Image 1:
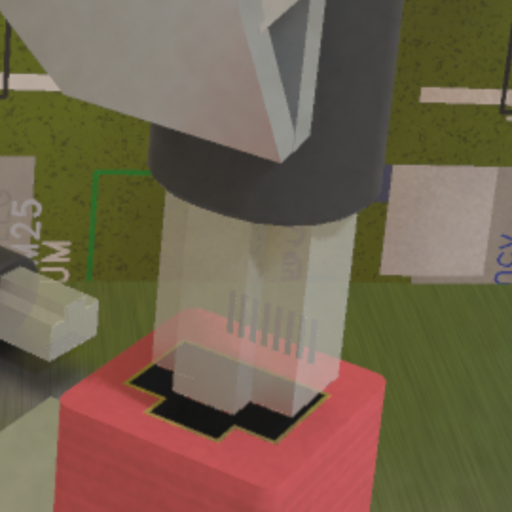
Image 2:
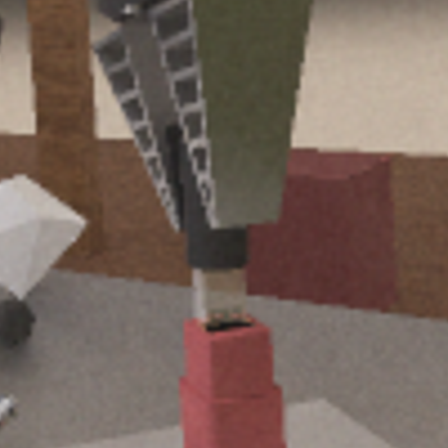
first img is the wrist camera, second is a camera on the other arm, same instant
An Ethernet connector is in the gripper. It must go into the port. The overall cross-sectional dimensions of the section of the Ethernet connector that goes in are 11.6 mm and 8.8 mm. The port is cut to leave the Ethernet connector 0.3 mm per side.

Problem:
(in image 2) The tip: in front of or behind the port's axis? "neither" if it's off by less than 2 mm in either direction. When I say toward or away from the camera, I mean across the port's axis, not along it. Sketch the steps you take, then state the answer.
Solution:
Image 2: tip at [221, 318], port at [226, 325]
Image 1: tip at [245, 372], port at [227, 389]
Let g be the gap along the axis, d the offset away from image 2's camera, and s the offset to the right in image 2
s ≈ -1.3 mm
In image 2 it looks 1.7 mm out along the axis: 0.95 g + 0.32 d = 1.7
In image 1 it looks 1.1 mm across the axis (right is positive): -0.8 d - 0.6 s = 1.1
Solving: g = 1.9 mm, d = -0.4 mm
Final answer: neither

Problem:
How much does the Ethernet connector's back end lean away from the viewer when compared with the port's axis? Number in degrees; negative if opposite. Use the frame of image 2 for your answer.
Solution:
-1

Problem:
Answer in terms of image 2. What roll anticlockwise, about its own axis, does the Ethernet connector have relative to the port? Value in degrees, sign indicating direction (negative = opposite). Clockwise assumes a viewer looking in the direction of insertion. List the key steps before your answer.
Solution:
Across its tip, its midline runs from [200, 322] to [241, 315]
Matched to the port, that would run from [200, 322] to [241, 315]
So it's rolled about 0°
Final answer: 0
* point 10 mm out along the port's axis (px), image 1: [239, 265]
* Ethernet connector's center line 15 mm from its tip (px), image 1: [264, 179]
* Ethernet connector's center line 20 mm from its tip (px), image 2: [217, 244]
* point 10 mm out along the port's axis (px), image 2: [224, 288]
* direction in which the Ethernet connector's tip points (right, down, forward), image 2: [0.07, 0.99, 0.11]
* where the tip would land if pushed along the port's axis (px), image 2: [221, 326]
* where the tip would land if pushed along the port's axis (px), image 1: [242, 396]
